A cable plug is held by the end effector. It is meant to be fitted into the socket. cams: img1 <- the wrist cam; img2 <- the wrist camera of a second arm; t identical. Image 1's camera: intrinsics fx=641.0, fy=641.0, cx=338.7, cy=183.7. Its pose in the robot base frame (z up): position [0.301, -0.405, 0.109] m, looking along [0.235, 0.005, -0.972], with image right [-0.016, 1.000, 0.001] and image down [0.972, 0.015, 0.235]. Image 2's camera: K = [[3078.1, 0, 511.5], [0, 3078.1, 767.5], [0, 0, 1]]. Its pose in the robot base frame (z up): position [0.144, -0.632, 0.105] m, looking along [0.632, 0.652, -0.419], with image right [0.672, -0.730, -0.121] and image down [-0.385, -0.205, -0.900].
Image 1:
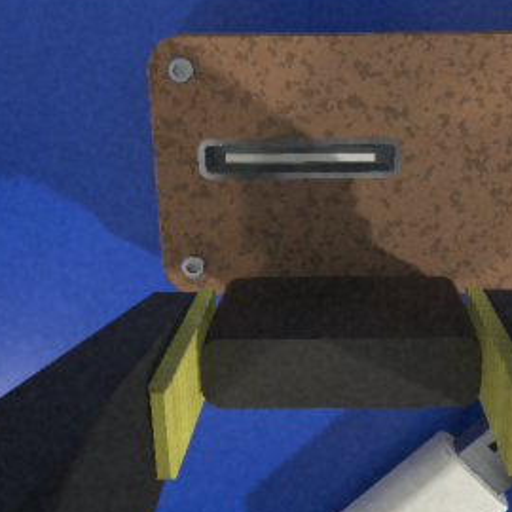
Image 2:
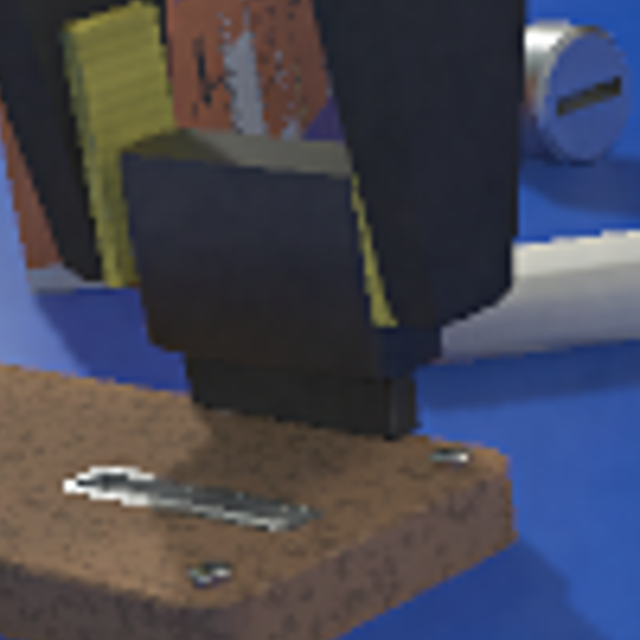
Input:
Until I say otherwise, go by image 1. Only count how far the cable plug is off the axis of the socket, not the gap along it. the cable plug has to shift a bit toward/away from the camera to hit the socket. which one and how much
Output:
toward, 21.2 mm
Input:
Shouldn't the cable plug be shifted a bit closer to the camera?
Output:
Yes
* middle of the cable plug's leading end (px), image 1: (340, 287)
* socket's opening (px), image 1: (299, 158)
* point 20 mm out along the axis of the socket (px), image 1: (290, 189)
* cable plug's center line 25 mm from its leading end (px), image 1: (341, 362)
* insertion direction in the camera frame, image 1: [0.00, -0.23, 0.97]
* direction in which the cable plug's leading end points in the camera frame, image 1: [0.00, -0.23, 0.97]
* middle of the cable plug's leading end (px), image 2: (303, 417)
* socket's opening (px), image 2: (190, 499)
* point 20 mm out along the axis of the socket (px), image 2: (155, 299)
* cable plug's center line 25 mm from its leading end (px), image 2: (265, 178)
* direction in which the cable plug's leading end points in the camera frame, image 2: [0.12, 0.90, 0.42]
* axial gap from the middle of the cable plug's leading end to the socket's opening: 0.2 mm
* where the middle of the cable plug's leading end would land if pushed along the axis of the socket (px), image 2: (303, 419)
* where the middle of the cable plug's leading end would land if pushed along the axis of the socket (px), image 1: (340, 287)
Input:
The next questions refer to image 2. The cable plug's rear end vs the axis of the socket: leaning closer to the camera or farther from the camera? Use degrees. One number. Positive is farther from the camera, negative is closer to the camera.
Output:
0
